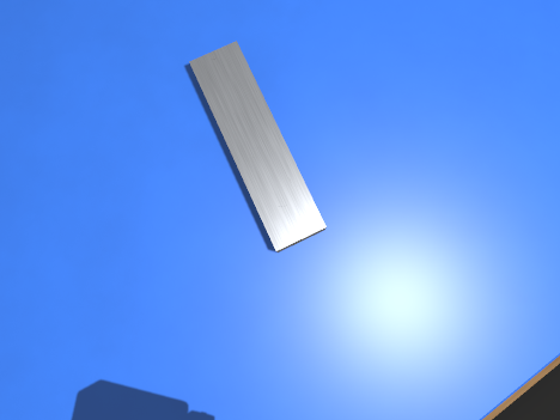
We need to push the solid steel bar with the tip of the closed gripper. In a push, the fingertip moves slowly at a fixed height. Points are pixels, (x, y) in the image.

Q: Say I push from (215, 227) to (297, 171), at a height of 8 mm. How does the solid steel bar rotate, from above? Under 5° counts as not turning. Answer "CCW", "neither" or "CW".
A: CCW

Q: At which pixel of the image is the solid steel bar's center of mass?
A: (257, 145)
